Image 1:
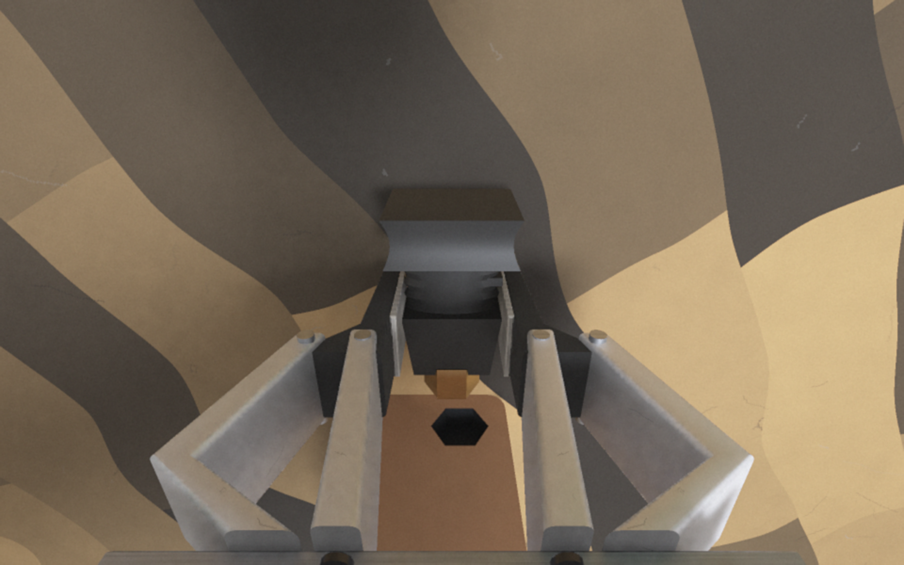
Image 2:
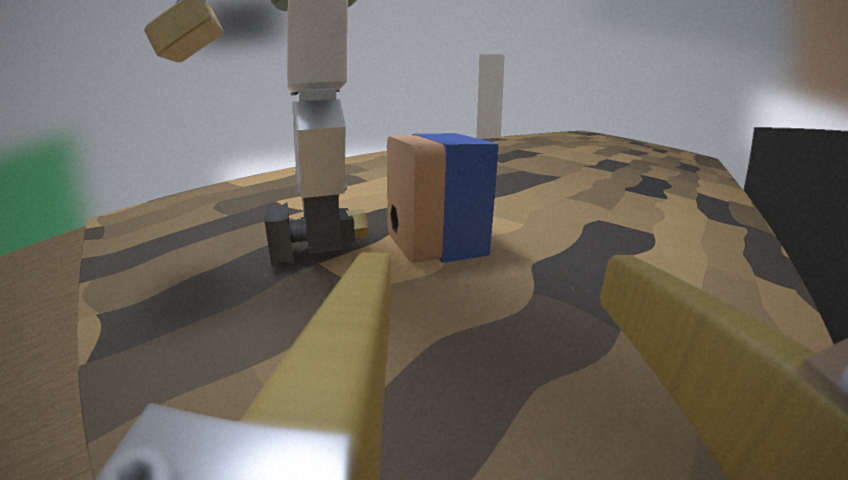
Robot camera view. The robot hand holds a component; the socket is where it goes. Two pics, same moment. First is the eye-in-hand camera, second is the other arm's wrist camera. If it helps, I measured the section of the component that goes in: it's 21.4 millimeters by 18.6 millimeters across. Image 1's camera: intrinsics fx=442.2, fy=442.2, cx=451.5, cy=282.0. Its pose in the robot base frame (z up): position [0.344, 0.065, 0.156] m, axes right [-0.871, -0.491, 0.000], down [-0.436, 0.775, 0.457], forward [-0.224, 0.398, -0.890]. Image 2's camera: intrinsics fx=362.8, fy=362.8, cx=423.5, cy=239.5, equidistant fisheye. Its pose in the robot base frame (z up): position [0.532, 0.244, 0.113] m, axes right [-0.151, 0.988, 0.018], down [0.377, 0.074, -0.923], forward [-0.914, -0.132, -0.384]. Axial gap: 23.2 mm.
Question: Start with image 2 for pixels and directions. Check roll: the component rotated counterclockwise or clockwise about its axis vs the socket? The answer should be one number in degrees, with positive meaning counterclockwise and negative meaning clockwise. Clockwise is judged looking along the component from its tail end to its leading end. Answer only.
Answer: 0
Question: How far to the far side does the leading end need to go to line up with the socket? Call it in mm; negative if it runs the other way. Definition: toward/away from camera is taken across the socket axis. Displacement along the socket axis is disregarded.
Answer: 3
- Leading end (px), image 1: (451, 383)
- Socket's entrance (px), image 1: (459, 426)
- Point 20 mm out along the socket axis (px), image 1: (460, 388)
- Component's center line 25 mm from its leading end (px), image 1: (451, 329)
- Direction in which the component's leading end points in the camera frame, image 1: [0.00, 0.89, 0.46]
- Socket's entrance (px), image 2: (394, 219)
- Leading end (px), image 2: (365, 222)
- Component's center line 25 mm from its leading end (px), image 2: (332, 226)
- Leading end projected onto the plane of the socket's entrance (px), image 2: (395, 219)
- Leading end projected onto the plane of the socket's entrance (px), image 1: (451, 427)
